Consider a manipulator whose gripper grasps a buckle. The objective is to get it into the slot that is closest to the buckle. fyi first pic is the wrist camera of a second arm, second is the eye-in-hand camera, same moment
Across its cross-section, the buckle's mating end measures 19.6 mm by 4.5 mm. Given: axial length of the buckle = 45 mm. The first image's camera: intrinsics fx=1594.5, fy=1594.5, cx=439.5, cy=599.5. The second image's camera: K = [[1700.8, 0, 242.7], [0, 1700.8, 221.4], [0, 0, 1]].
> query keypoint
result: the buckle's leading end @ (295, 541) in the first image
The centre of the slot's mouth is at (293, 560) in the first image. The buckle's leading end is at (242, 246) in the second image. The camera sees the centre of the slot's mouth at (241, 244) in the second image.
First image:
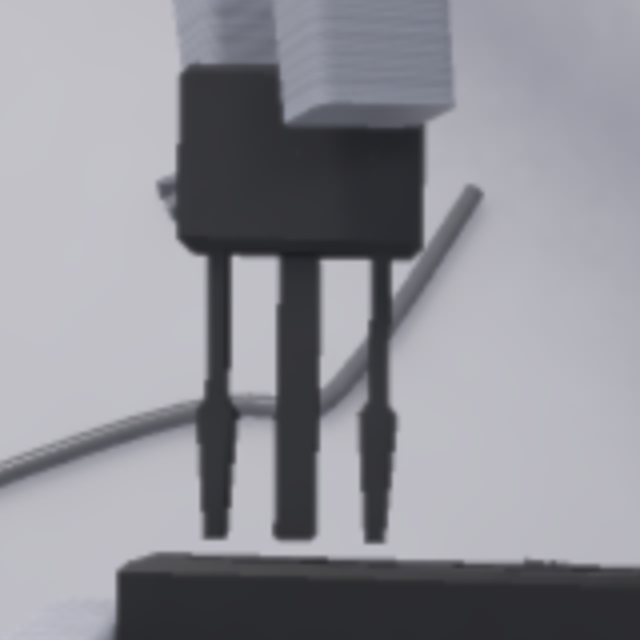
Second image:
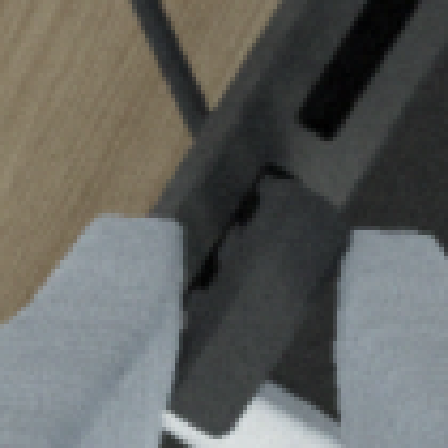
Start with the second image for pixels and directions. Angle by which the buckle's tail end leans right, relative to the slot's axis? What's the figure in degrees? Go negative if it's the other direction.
0
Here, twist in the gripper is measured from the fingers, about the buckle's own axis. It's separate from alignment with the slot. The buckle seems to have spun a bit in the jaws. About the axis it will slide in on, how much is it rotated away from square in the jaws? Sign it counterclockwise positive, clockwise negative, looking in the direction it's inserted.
-29°
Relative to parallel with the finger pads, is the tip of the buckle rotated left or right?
left
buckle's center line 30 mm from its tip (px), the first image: (301, 231)
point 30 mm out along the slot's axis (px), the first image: (299, 252)
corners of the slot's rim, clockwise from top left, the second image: (267, 158), (306, 183), (215, 329), (175, 305)
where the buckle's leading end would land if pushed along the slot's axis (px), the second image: (242, 244)
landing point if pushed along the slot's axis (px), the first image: (294, 561)
